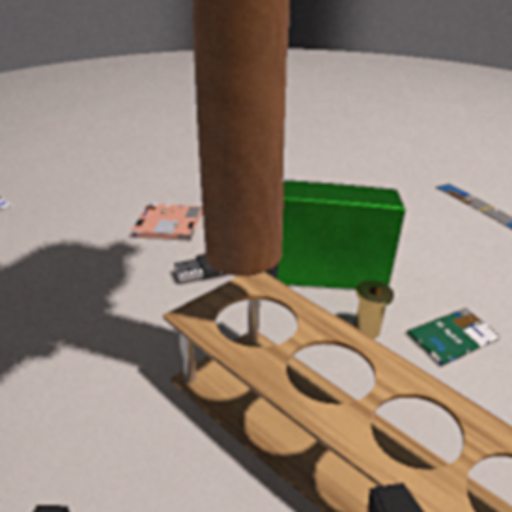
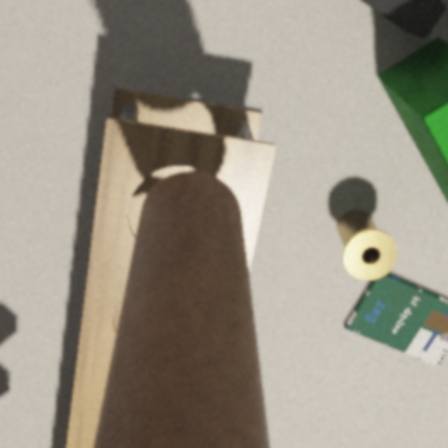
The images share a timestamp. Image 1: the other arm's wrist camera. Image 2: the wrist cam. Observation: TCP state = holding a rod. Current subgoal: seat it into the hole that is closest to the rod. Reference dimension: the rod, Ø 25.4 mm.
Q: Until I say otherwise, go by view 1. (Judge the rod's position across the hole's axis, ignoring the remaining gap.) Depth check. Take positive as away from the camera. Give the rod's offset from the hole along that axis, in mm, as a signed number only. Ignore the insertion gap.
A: +7
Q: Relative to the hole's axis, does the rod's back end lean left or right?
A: Left
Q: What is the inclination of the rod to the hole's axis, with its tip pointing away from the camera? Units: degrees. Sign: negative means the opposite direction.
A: 1
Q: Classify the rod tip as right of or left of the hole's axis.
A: Left
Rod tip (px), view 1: [243, 258]
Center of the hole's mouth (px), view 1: [256, 319]
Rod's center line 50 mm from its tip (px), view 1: [240, 114]
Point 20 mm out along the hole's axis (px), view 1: [258, 272]
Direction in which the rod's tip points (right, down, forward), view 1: [-0.02, 0.75, 0.66]
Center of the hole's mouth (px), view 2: [180, 215]
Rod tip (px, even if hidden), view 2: [191, 216]
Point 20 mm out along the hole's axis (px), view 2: [181, 245]
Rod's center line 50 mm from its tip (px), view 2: [188, 313]
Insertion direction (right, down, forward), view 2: [-0.13, -0.40, 0.91]
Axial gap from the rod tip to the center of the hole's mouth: 21 mm
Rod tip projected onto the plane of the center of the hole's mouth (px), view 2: [189, 186]
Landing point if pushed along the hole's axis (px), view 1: [242, 306]
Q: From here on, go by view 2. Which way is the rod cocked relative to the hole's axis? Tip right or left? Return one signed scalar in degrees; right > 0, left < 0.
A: 2
